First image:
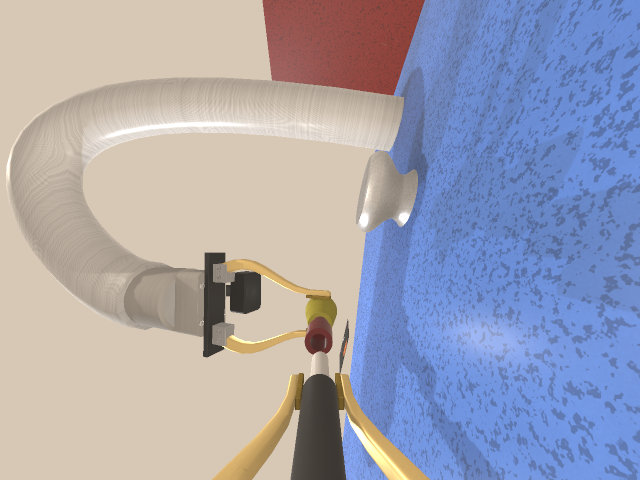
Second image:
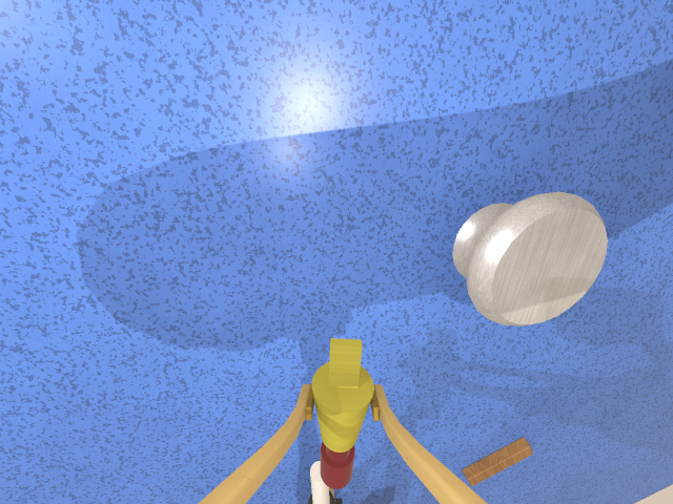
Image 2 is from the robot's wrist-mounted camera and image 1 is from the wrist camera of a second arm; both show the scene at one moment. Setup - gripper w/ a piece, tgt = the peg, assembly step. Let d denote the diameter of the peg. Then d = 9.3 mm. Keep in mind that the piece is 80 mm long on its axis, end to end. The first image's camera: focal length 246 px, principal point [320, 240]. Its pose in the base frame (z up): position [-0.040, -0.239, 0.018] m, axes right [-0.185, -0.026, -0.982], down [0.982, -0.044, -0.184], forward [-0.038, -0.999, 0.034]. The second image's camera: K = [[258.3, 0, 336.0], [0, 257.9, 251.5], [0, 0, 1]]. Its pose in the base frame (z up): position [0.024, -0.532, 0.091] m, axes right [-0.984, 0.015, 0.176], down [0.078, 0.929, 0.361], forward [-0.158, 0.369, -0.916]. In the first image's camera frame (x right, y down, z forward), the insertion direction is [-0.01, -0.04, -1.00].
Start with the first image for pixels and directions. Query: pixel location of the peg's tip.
[320, 359]
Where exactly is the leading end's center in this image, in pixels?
[318, 342]
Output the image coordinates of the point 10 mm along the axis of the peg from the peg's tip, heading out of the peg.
[320, 352]
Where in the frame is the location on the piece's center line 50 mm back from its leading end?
[320, 314]
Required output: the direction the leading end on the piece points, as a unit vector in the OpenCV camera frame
[-0.03, 0.02, -1.00]
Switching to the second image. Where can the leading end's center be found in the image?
[336, 469]
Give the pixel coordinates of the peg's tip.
[319, 471]
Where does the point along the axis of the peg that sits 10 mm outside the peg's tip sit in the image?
[318, 459]
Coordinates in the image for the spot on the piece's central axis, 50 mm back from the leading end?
[341, 397]
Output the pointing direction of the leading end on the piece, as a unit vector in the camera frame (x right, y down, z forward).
[-0.05, 0.93, 0.37]
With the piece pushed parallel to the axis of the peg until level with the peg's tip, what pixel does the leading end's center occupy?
[336, 473]
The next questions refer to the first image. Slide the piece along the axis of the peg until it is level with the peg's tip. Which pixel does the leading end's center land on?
[318, 344]
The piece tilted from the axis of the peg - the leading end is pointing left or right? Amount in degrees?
left, 1°
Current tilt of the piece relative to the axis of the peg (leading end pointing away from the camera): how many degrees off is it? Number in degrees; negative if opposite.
+4
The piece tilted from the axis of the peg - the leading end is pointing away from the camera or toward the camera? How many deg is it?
away, 4°
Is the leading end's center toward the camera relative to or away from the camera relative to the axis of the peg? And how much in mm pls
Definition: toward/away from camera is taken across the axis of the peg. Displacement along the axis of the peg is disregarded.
toward, 8.7 mm
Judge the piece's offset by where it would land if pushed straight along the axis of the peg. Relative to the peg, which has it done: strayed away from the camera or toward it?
toward
